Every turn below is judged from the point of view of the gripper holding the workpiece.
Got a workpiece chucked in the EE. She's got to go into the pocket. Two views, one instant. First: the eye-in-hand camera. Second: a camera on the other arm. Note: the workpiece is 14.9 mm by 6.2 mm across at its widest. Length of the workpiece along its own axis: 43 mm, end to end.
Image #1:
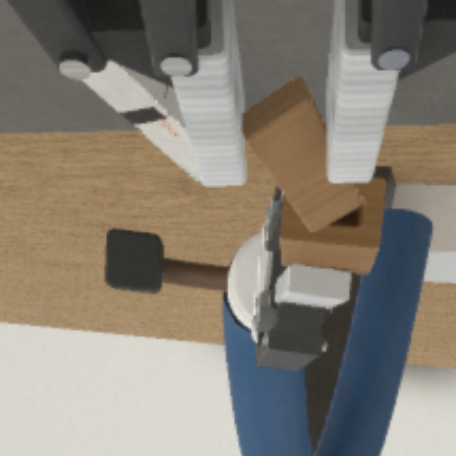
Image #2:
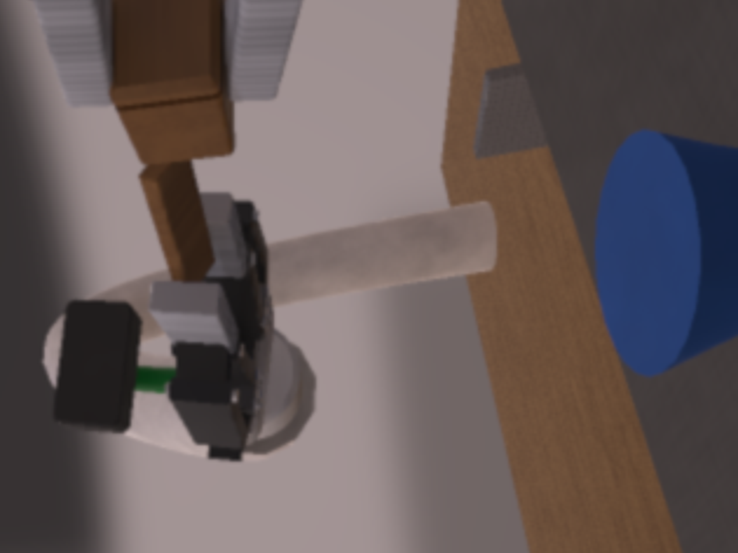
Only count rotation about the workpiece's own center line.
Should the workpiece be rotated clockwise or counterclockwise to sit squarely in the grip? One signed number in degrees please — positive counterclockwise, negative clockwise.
-21
